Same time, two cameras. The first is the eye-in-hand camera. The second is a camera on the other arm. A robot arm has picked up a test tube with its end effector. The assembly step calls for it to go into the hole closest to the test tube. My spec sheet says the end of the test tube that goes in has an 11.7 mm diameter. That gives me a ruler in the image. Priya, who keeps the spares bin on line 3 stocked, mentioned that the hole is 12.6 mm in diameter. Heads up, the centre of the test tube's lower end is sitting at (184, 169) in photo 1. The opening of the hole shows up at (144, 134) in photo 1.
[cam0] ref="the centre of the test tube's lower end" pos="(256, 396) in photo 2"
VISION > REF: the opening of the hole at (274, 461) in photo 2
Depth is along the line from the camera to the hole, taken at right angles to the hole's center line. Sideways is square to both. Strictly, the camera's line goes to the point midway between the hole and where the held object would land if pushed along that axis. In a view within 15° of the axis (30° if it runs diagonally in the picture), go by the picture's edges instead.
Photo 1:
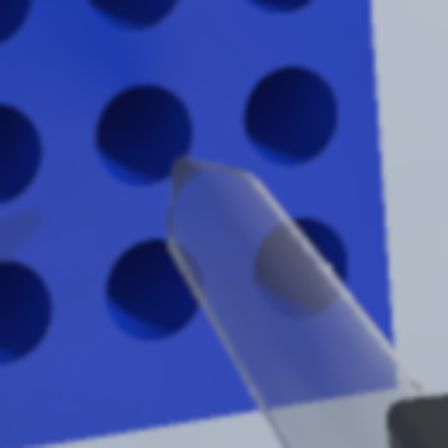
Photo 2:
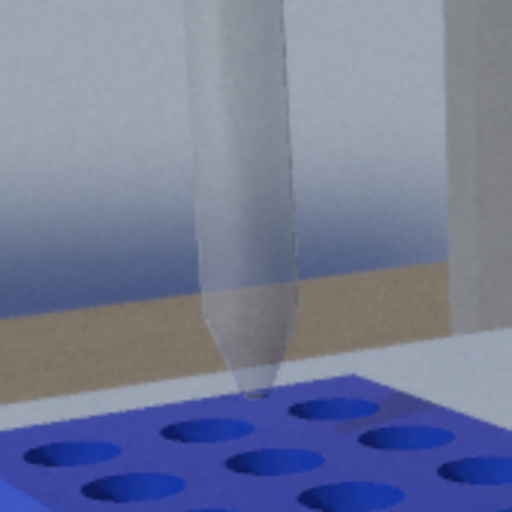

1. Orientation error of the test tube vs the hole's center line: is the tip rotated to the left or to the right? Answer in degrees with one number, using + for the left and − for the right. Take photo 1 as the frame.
1
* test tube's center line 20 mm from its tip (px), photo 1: (260, 283)
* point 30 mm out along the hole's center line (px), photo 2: (264, 219)
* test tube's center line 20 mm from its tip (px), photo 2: (246, 234)
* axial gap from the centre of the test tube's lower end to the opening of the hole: 8.5 mm
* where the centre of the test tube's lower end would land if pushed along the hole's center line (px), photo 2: (259, 464)
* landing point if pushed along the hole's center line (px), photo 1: (160, 132)
